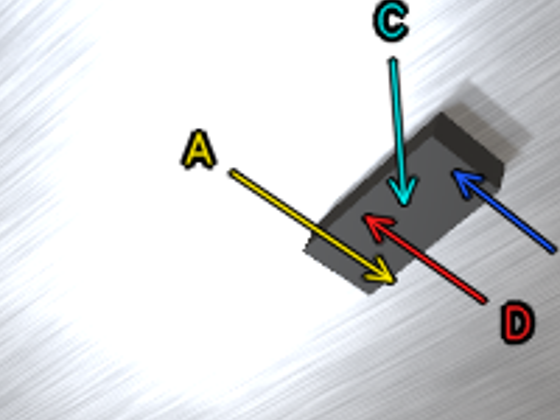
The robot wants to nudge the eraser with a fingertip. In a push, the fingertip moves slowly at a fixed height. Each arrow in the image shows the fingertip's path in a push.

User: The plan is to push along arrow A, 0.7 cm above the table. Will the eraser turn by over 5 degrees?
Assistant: Yes.

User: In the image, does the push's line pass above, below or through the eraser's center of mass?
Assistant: Below it

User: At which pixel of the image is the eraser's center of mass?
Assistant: (403, 208)

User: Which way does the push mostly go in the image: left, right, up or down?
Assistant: right

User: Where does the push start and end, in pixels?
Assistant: From (232, 173) to (390, 279)
